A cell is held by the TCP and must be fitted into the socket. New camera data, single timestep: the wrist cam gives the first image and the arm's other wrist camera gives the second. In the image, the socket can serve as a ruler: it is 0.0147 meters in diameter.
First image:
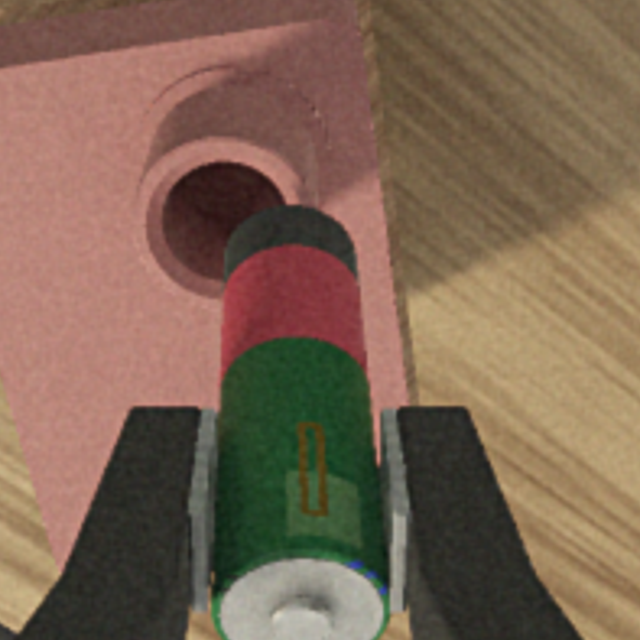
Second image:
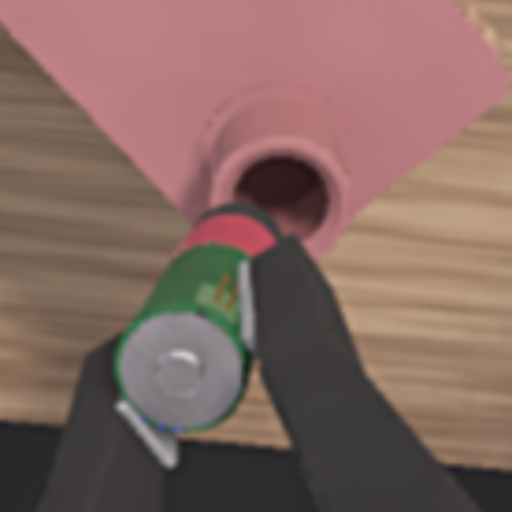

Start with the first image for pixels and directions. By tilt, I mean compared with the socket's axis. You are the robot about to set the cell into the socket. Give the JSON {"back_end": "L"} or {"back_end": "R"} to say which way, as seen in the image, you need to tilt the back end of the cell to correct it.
{"back_end": "L"}
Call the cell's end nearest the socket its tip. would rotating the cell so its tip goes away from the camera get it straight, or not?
yes
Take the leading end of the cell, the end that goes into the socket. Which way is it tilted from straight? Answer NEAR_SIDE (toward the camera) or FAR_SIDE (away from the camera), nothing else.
NEAR_SIDE
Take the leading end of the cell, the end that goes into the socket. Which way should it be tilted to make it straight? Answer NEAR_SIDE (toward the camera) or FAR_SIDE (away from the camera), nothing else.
FAR_SIDE
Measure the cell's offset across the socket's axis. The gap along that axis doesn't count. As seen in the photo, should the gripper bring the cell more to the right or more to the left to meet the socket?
It should bring it more to the left.
